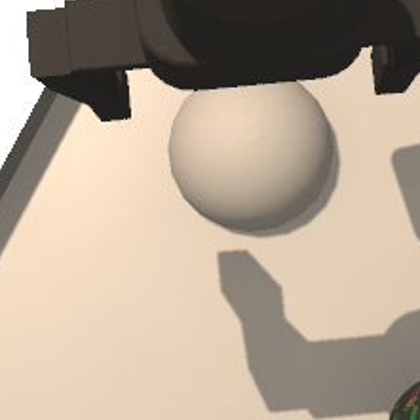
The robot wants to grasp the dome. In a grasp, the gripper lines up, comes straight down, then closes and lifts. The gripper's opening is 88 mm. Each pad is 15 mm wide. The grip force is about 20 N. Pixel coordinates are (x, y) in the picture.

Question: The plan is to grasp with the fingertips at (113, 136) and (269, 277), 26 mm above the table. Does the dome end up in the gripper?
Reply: No.
